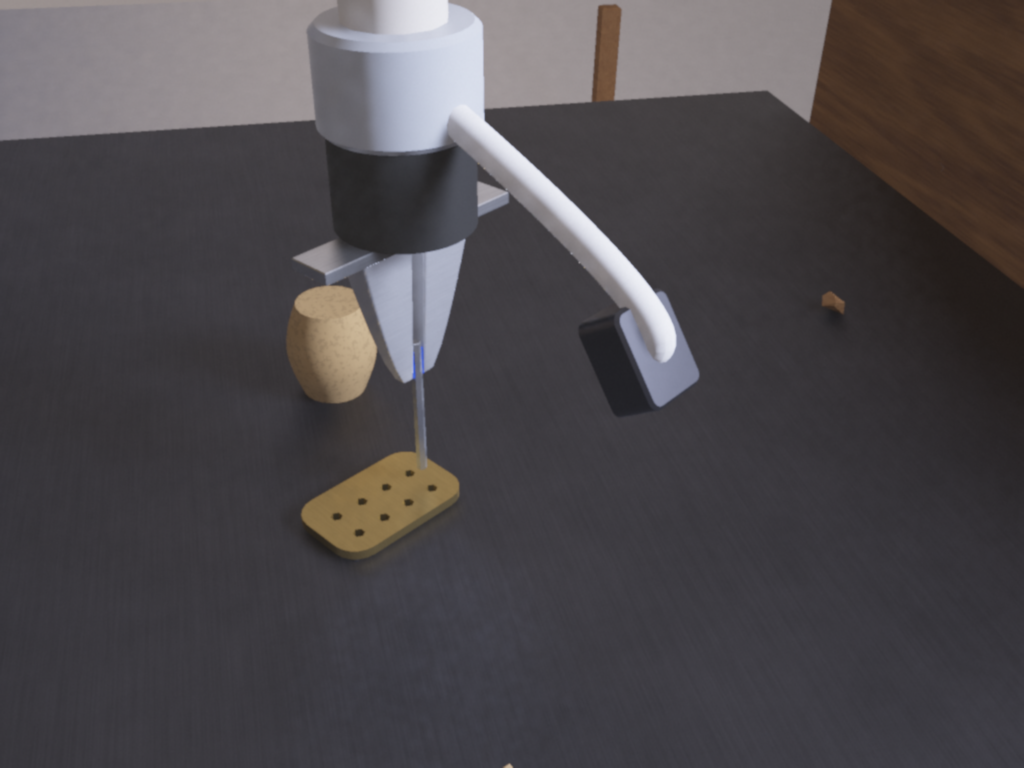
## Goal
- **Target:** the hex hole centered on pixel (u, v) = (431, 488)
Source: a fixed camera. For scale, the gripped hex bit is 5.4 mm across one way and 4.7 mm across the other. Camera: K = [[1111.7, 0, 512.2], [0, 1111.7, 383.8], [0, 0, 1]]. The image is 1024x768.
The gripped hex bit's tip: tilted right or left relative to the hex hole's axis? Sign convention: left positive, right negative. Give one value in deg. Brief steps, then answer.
Tip at [422, 467]
50 mm back along its center line: [417, 386]
If it were straight, that would be at [420, 387]
The difference has a component of 2.7 px left
At about 2.05 px/mm, that's 2.7 / 2.05 = 1.3 mm
Its top leans asin(1.3 / 50) = 1° that way, so its tip points right
Answer: -1
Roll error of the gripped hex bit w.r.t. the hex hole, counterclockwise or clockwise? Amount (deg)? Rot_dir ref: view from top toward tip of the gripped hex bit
Can't tell exactly from this view: probably between 19° clockwise and 16° counterclockwise. A closer look or another angle would help.
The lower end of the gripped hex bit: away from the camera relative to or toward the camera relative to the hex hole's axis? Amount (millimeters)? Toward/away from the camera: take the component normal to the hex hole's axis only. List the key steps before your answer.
Tip at [422, 467], hex hole at [431, 488]
Gap along the axis ≈ 8.6 mm
Pushed straight in, it lands at [422, 480]
Its miss has a component of 8.0 px away from the camera
Scale that way ≈ 1.23 px/mm
Offset = 8.0 / 1.23 = 6.5 mm
Answer: away, 6.5 mm
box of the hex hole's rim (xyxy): [426, 484, 437, 491]
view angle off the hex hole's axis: 51°
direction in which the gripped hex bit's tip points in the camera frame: [0.00, 0.84, 0.55]
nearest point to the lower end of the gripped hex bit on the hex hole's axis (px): [431, 475]
